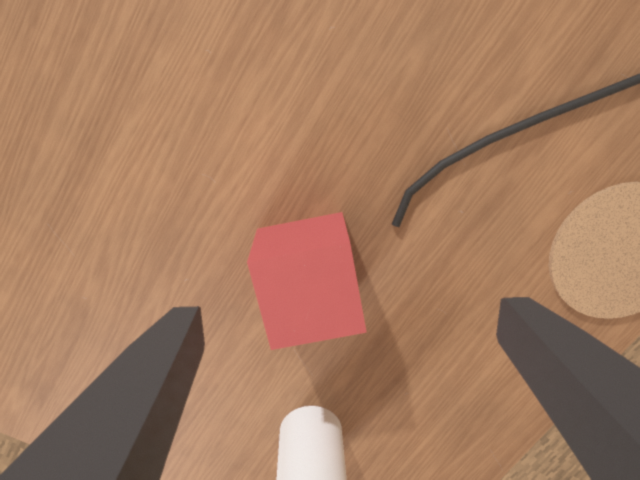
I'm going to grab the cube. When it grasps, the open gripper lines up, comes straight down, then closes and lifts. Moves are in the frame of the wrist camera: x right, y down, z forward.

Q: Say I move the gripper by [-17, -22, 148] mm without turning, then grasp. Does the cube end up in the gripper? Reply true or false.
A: true

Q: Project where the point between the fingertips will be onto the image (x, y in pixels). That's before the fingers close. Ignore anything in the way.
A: [303, 236]

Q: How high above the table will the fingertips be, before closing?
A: 24 mm
